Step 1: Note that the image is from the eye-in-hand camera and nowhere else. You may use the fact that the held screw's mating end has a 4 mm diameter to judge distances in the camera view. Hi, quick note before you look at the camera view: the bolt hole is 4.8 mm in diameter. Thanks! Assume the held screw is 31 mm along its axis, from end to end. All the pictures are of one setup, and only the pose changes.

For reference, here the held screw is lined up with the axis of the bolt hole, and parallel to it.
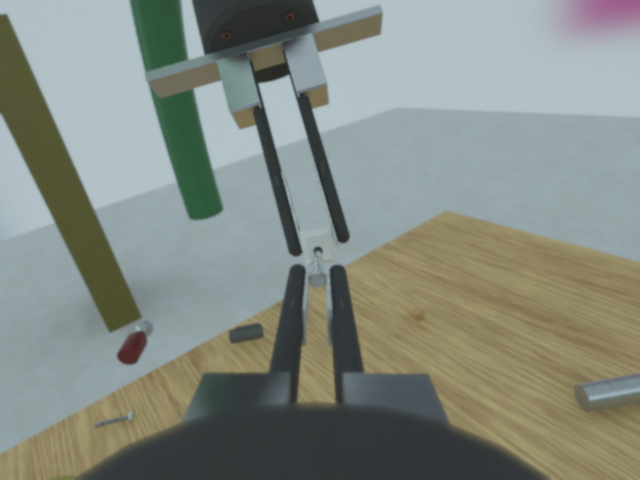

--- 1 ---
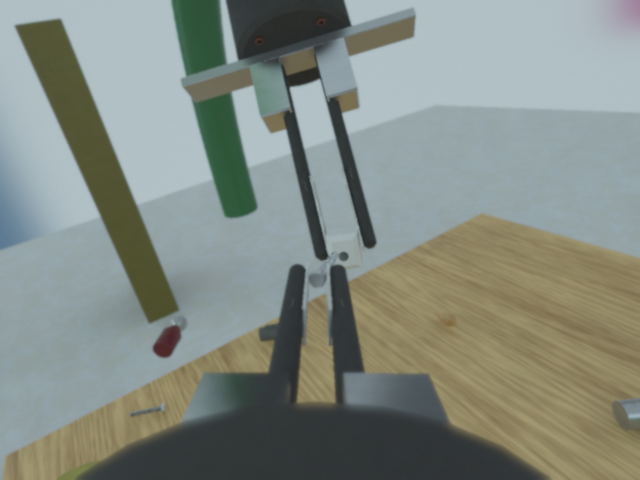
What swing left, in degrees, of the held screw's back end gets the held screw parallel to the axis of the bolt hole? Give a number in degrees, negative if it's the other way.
-10

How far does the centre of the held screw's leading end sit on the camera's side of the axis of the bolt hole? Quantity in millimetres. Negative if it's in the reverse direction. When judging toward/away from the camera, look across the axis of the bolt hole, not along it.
+2.5

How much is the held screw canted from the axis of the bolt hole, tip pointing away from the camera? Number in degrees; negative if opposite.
-2
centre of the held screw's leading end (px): (335, 255)
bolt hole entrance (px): (343, 256)
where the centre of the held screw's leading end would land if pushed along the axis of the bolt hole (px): (335, 250)

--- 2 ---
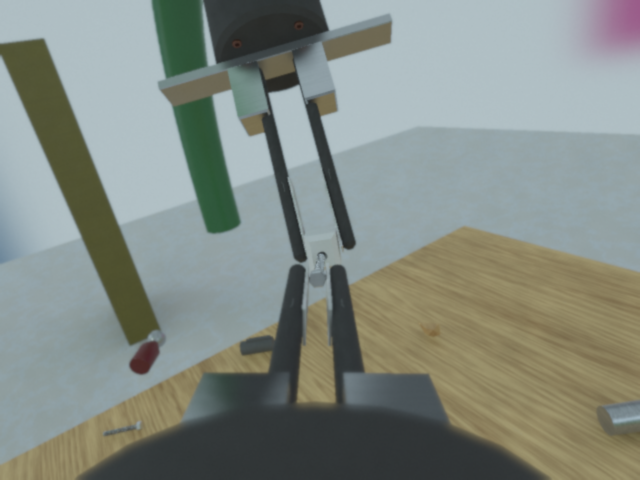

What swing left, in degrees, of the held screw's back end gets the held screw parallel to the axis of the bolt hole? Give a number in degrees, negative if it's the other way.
0

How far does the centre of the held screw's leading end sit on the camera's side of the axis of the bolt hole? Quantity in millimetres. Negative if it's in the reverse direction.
0.0

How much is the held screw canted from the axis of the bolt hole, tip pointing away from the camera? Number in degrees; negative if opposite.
0
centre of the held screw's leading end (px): (321, 257)
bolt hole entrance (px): (322, 256)
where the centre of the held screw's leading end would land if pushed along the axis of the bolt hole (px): (321, 256)

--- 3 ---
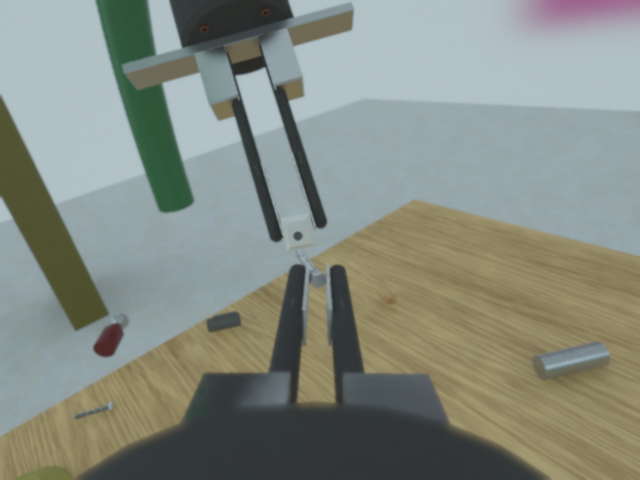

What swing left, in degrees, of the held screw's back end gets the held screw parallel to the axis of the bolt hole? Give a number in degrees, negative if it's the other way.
+11

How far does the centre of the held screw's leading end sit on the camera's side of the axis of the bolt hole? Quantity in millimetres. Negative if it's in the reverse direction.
-1.3

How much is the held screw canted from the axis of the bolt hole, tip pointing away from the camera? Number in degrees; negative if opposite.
-4
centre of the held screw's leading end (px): (299, 252)
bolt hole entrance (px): (298, 236)
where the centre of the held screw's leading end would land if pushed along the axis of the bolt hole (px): (298, 238)

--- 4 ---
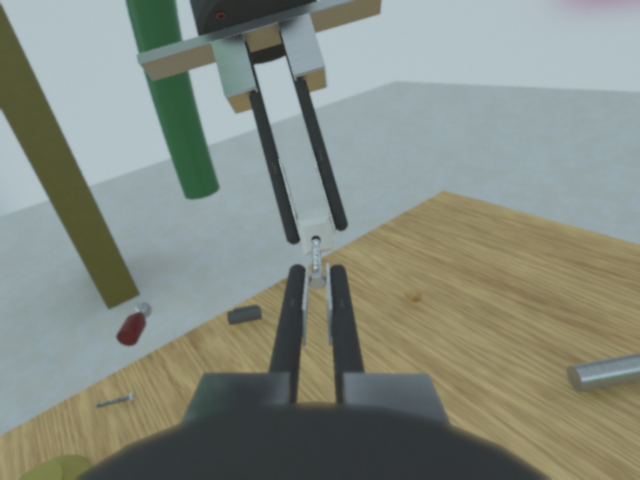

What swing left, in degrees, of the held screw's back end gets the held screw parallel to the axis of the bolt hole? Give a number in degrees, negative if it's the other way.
+1

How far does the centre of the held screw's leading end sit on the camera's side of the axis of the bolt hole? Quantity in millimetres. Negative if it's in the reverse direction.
+1.4

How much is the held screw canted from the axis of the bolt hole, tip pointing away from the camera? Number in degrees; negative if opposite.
-10
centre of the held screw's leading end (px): (315, 242)
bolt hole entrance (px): (316, 240)
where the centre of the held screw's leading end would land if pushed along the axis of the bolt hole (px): (315, 237)

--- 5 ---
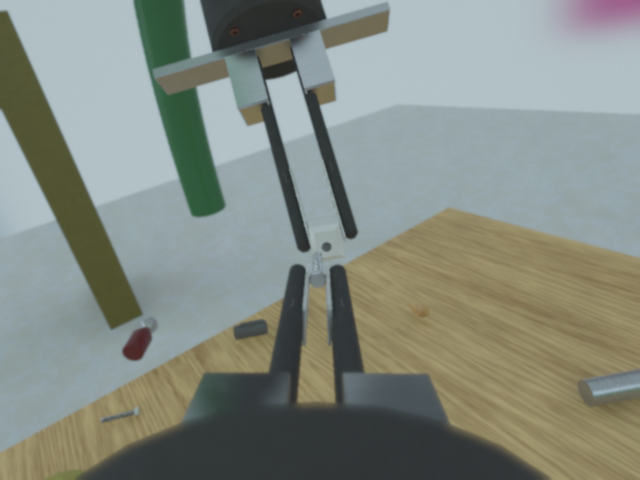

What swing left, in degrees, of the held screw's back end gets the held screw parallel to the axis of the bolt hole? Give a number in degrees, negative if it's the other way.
0

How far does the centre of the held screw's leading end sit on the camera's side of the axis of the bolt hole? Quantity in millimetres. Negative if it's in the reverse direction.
-1.1

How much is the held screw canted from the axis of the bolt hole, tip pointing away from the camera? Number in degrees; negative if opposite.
0
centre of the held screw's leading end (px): (317, 255)
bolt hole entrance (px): (326, 247)
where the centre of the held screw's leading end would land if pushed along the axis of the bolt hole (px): (317, 249)

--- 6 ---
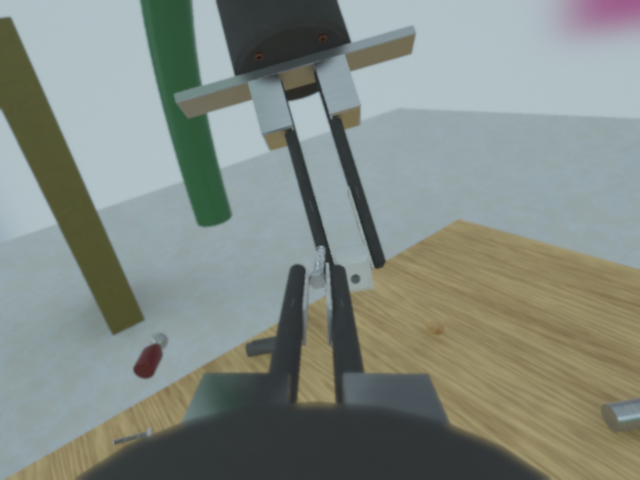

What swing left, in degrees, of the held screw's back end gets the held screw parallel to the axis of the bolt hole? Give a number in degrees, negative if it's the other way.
-4

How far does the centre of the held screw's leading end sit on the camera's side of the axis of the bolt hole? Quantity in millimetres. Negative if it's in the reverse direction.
+16.3

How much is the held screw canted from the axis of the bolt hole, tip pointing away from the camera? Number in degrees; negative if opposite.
-6
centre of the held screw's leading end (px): (321, 249)
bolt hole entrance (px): (355, 279)
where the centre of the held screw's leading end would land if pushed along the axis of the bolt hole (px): (321, 249)

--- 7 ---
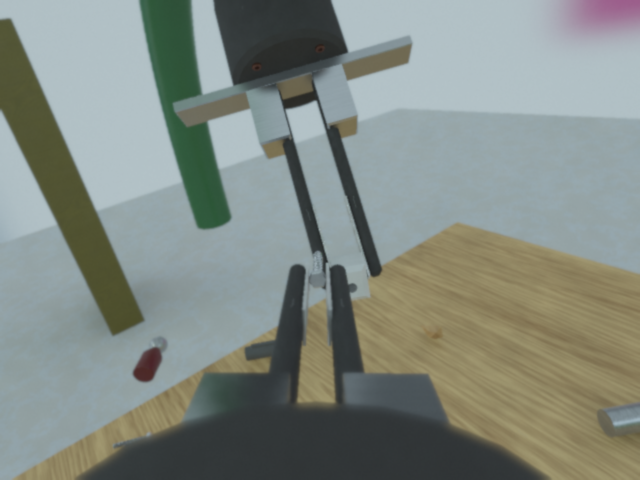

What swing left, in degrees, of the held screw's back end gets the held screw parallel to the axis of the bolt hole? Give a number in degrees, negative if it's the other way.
0

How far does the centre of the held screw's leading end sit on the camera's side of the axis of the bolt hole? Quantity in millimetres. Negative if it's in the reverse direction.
+17.8

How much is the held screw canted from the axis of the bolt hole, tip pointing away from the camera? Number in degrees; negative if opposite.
0
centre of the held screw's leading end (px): (317, 255)
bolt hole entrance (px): (352, 288)
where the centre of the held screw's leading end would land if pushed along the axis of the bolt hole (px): (317, 254)
